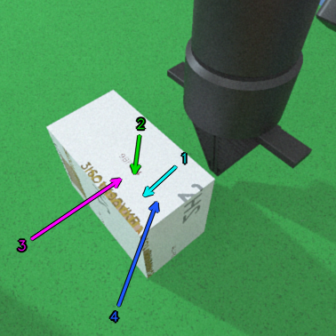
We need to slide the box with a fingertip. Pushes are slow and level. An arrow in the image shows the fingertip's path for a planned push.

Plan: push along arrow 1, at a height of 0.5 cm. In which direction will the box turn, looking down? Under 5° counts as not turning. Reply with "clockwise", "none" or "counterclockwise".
none
